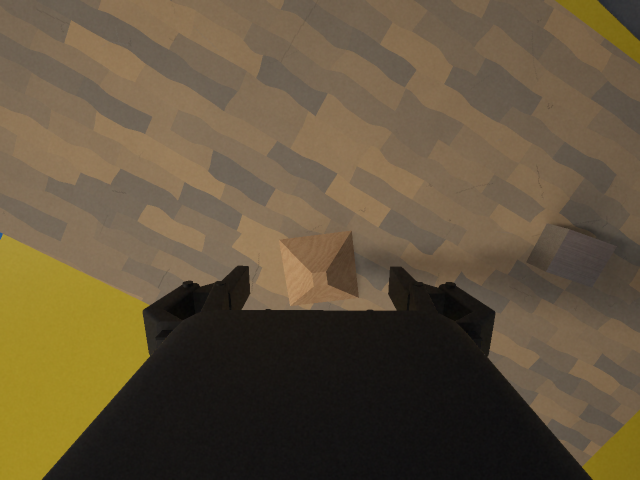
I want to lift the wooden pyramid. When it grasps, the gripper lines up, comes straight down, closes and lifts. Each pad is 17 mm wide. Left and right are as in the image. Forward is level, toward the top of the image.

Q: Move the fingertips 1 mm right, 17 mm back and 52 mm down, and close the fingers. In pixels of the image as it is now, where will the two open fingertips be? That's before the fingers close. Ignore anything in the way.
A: (267, 274) and (373, 275)

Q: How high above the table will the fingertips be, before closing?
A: 12 mm

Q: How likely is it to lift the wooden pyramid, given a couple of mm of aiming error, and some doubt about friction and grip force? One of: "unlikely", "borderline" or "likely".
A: unlikely

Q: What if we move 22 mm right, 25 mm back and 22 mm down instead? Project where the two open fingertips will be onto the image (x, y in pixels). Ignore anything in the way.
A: (292, 303) and (412, 304)

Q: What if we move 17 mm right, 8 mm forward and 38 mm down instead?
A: (286, 248) and (402, 249)

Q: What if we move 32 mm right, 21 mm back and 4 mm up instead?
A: (306, 317) and (444, 317)
